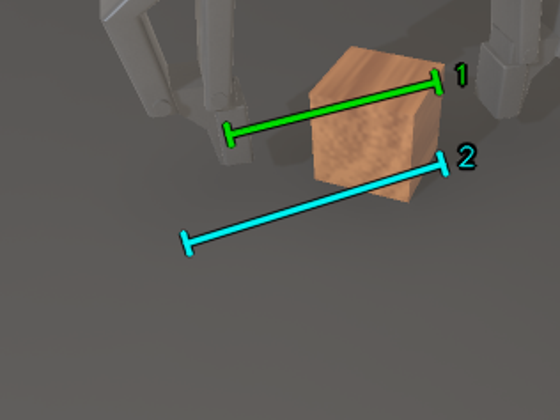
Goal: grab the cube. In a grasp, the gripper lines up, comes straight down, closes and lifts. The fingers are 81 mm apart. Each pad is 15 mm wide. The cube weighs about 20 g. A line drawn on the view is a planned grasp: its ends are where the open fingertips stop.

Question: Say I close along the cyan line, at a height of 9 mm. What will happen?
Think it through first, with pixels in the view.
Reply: Open fingertips: (186, 243) and (442, 163)
Way in: clear.
The fingers overlap it by 23 mm from their tips.
They only catch its edge, so the first finger pushes it aside.
Answer: A finger catches its edge, and pushes it aside.
